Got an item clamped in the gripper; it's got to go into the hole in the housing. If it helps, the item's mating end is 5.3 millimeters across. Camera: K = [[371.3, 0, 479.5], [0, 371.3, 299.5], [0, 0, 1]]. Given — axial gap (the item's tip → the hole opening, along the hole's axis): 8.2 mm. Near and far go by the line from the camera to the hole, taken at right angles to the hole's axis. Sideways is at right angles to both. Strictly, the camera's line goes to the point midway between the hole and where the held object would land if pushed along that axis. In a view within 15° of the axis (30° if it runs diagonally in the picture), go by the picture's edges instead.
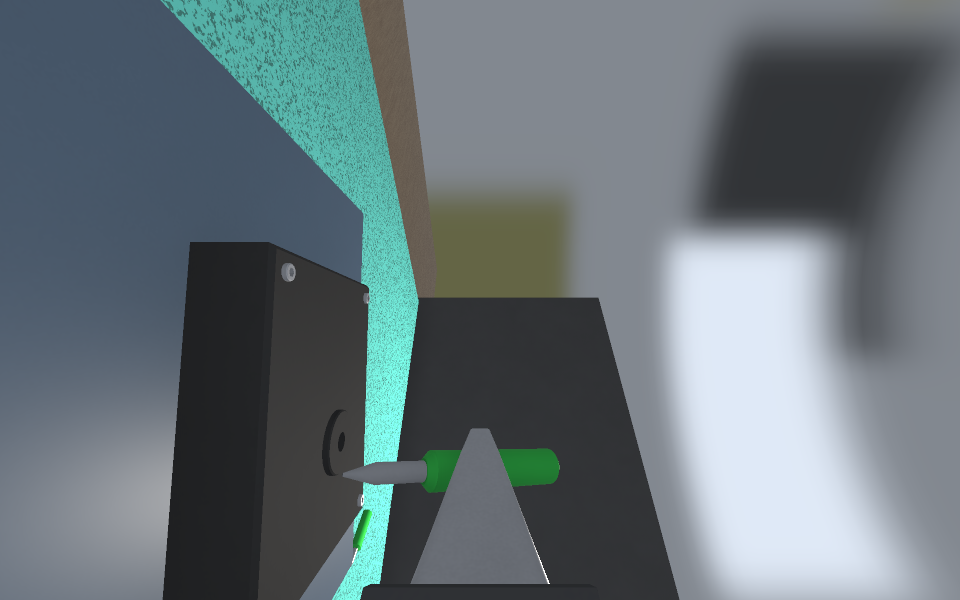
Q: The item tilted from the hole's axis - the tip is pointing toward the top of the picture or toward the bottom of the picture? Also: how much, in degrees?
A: down, 1°

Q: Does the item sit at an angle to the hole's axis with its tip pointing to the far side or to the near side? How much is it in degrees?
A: near side, 31°

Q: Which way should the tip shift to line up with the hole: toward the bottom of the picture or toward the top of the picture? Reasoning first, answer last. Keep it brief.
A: Tip at (342, 474), hole at (341, 441)
Gap along the axis ≈ 8.2 mm
Pushed straight in, it lands at (308, 474)
Its miss has a component of 33.0 px toward the bottom of the picture
Scale that way ≈ 4.04 px/mm
Offset = 33.0 / 4.04 = 8.2 mm
Answer: up

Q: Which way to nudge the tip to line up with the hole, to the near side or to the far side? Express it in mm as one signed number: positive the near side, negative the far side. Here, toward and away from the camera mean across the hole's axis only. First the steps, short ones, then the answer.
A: Tip at (342, 474), hole at (341, 441)
Gap along the axis ≈ 8.2 mm
Pushed straight in, it lands at (308, 474)
Its miss has a component of 27.6 px to the near side
Scale that way ≈ 1.4 px/mm
Offset = 27.6 / 1.4 = 19.7 mm
Answer: -19.7
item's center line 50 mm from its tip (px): (510, 467)
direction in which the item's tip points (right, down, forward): [-0.85, -0.18, -0.49]
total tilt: 31°
